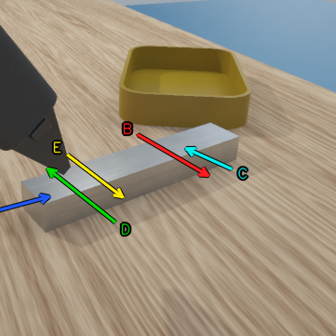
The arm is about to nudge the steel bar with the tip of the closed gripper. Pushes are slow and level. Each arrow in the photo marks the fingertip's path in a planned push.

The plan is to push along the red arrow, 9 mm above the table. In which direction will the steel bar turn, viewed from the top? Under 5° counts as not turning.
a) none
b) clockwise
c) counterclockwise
b
